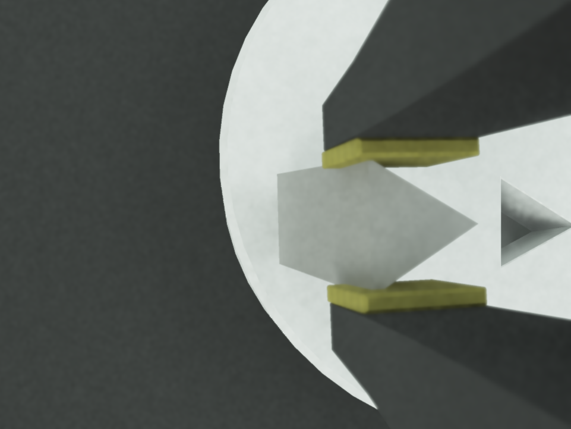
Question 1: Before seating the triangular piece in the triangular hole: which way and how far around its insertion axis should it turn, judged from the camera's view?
clockwise 4.6°
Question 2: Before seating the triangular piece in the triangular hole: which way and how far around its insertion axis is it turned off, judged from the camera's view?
counterclockwise 4.6°
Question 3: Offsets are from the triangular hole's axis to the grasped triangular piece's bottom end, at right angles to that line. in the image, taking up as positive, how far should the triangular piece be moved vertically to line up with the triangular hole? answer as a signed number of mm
-13 mm
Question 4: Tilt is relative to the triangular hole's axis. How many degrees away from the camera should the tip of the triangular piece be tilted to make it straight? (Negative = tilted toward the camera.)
8.5°
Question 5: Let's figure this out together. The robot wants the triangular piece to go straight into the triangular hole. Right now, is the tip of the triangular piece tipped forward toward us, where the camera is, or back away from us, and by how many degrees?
Forward toward us, 8.5 degrees.
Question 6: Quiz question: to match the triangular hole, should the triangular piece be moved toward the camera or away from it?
Away from it
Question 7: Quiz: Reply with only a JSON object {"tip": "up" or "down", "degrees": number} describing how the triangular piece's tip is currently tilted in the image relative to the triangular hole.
{"tip": "up", "degrees": 8.6}
